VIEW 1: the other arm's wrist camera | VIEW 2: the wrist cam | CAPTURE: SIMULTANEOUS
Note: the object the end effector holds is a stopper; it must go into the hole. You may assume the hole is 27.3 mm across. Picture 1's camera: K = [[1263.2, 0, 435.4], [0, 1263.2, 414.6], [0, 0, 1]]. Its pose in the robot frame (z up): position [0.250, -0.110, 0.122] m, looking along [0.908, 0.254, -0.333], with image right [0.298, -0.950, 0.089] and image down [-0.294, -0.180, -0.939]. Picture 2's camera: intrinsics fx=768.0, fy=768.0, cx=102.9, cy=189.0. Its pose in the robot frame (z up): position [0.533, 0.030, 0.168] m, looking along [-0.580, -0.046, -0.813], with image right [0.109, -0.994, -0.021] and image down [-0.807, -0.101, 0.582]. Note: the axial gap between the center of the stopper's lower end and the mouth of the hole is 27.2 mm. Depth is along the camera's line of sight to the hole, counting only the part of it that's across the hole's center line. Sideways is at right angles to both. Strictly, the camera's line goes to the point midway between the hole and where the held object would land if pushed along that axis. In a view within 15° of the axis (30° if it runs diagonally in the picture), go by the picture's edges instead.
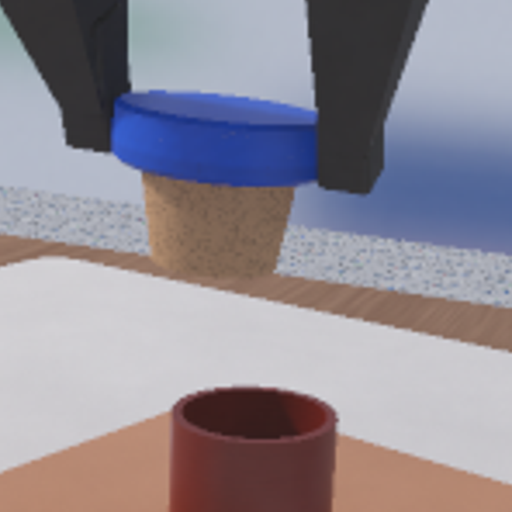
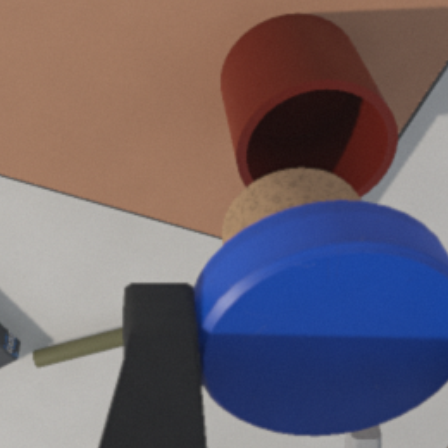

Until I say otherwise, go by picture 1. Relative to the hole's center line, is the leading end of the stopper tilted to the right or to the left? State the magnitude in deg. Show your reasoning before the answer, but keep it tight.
Leading end at (214, 261)
20 mm back along its center line: (221, 153)
If it were straight, that would be at (217, 152)
The difference has a component of 3.8 px to the right
At about 5.67 px/mm, that's 3.8 / 5.67 = 0.7 mm
Its rear end leans asin(0.7 / 20) = 2° that way, so its leading end points to the left
Final answer: 2° left
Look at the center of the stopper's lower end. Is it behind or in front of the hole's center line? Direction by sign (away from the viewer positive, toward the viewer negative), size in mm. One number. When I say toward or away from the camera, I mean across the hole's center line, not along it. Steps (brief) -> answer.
Picture 1: leading end at (214, 261), hole at (255, 413)
Picture 2: leading end at (291, 225), hole at (316, 151)
Let g be the gap along the axis, d the offset away from picture 1's camera, and s the offset to the right in picture 1
s ≈ -8.6 mm
In picture 1 it looks 27.5 mm out along the axis: 0.94 g + 0.34 d + 0.01 s = 27.5
In picture 2 it looks 10.2 mm out along the axis: 0.58 g - 0.81 d + 0.09 s = 10.2
Solving: g = 27.2 mm, d = 5.9 mm
Final answer: +5.9
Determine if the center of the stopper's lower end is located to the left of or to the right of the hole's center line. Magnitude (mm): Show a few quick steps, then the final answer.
Leading end at (214, 261), hole at (255, 413)
Gap along the axis ≈ 27.2 mm
Pushed straight in, it lands at (209, 400)
Its miss has a component of 45.9 px to the left
Scale that way ≈ 5.33 px/mm
Offset = 45.9 / 5.33 = 8.6 mm
Final answer: 8.6 mm left
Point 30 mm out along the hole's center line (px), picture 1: (262, 257)
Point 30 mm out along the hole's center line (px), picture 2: (353, 249)
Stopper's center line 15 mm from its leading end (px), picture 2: (312, 287)
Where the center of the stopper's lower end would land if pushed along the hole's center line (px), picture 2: (266, 138)
